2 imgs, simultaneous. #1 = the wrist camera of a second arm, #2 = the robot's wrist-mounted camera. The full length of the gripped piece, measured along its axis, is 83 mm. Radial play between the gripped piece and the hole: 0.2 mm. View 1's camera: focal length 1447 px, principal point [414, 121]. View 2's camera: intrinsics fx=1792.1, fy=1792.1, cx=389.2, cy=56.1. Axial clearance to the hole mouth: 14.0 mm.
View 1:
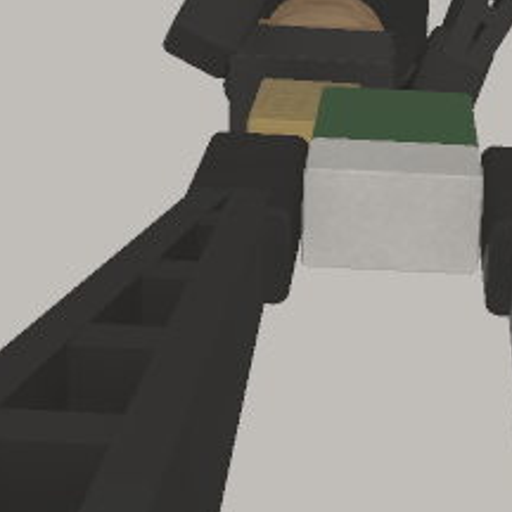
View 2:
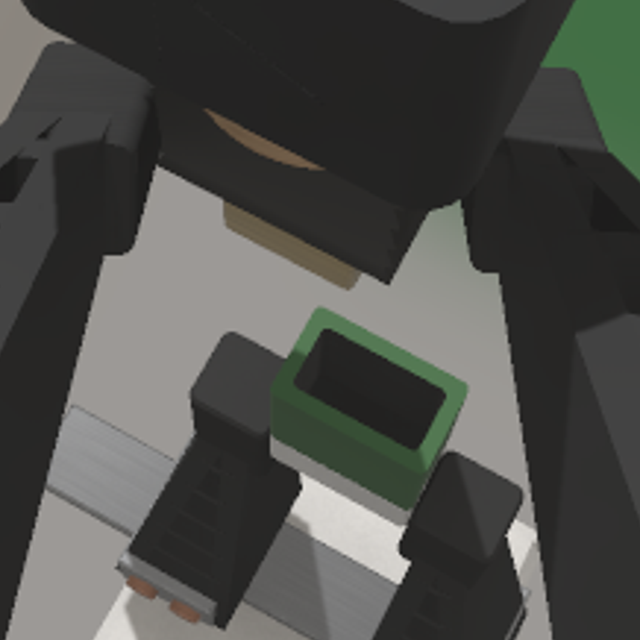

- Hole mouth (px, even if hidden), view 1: [394, 132]
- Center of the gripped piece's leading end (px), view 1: [301, 144]
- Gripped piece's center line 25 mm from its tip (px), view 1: [313, 90]
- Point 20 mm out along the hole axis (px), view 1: [396, 85]
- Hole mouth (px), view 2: [370, 388]
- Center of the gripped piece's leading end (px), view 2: [302, 231]
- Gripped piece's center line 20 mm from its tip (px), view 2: [306, 154]
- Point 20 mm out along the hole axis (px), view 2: [381, 332]
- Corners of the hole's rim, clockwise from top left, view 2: [324, 325], [449, 392], [416, 453], [290, 385]
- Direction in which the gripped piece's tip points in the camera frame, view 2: [-0.06, 0.42, 0.91]
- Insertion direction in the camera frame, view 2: [-0.06, 0.42, 0.91]
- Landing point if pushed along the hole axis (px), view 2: [300, 276]
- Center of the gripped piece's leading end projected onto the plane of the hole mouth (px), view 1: [292, 181]

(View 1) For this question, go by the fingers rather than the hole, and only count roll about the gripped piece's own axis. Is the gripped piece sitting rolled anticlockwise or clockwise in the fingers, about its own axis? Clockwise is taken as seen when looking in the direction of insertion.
Clockwise

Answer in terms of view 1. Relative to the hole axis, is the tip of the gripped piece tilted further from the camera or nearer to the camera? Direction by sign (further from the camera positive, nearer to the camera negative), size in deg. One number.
0

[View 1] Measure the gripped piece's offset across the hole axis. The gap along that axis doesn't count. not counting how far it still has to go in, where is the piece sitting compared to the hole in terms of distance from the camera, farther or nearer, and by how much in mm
farther, 7.7 mm

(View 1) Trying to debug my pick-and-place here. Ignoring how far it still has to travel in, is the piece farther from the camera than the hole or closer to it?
Farther

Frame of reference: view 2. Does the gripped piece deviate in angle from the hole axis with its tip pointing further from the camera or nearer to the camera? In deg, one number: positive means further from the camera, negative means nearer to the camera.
0

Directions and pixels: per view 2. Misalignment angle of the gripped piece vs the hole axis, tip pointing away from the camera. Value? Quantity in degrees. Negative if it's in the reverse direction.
0

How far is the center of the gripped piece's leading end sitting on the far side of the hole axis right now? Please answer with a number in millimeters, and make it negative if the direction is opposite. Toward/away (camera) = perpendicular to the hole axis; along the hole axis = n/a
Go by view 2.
10.7
